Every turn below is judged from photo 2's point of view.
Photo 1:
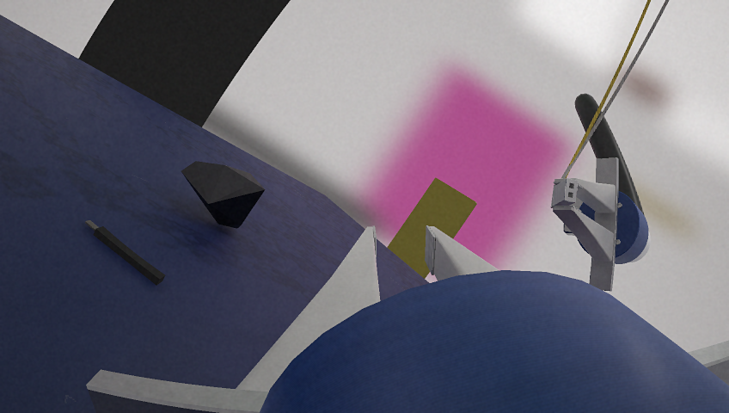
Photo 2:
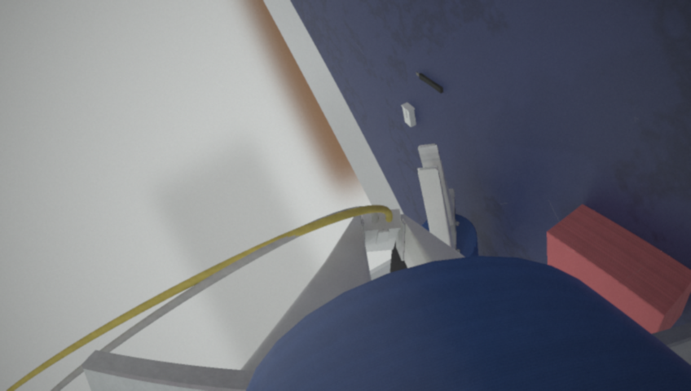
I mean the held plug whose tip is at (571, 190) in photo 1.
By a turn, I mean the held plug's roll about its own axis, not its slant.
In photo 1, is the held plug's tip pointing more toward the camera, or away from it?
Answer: Toward
